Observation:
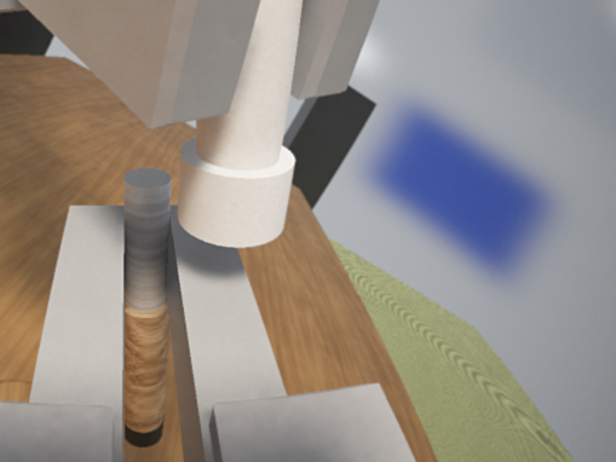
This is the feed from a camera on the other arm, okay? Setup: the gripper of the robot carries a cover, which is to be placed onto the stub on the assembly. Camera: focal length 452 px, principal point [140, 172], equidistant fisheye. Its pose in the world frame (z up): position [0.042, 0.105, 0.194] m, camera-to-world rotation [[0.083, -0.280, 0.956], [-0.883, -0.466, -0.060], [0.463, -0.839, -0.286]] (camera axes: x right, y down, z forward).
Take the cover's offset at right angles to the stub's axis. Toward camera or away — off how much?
18.2 mm toward the camera.
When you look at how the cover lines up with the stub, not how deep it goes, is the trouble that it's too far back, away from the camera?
No
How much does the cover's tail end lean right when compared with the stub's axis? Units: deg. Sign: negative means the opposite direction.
0
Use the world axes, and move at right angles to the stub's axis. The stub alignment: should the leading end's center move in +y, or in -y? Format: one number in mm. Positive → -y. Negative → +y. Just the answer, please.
-15.1
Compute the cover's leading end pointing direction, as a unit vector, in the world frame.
[0.15, -0.44, -0.88]
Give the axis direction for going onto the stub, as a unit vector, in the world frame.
[0.15, -0.44, -0.88]
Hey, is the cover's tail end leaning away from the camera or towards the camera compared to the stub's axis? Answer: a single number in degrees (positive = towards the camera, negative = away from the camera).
0
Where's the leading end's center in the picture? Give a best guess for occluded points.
[230, 218]
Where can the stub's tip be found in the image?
[147, 177]
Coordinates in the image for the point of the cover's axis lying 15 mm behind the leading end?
[239, 134]
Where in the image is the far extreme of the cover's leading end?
[227, 193]
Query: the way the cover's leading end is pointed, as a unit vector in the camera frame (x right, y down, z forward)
[-0.01, 0.91, 0.42]
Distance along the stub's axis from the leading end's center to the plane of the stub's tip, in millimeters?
1.9 mm
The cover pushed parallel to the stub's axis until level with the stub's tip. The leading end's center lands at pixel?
[229, 228]
